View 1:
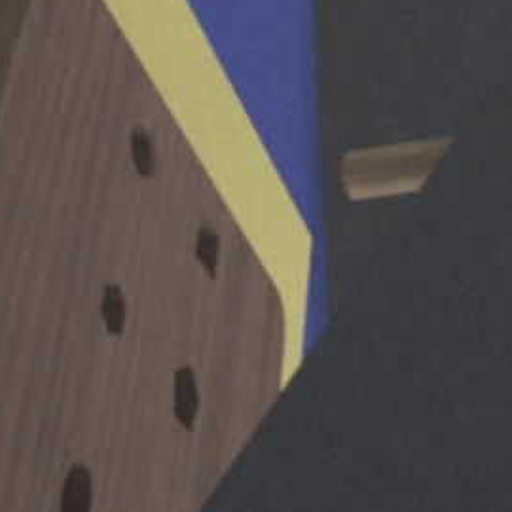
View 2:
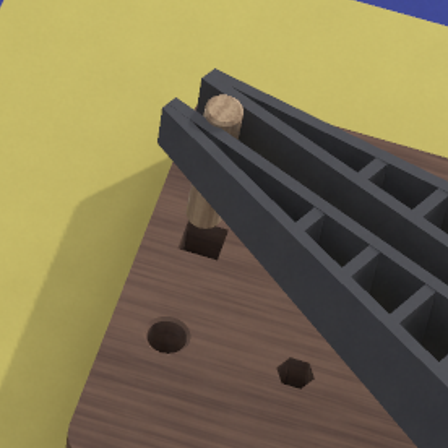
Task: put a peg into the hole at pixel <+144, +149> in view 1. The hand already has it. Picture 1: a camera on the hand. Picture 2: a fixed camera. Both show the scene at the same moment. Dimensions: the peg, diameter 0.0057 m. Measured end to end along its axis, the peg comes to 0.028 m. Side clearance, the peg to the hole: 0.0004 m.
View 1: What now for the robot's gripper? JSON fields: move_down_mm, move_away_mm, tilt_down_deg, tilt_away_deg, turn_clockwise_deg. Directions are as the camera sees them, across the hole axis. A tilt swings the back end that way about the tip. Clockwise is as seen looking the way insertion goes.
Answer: {"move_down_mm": -6.1, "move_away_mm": -5.3, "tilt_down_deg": 2, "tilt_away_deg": 5, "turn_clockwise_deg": 0}
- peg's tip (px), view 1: (347, 176)
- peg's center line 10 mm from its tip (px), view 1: (428, 164)
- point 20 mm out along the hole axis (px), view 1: (312, 128)
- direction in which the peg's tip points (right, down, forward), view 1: [-0.97, 0.15, 0.17]
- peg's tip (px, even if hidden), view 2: (204, 214)
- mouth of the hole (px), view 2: (167, 335)
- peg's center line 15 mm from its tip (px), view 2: (214, 160)
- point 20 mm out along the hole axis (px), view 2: (179, 258)
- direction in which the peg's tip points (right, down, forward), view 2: [-0.09, 0.54, 0.84]
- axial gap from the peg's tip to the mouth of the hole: 22.1 mm
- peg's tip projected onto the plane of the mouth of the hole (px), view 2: (189, 300)
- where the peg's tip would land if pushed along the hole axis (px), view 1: (168, 198)
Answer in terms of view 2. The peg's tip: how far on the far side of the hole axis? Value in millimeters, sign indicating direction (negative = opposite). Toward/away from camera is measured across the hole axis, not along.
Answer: +7.6
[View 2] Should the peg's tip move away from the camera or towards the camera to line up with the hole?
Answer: towards
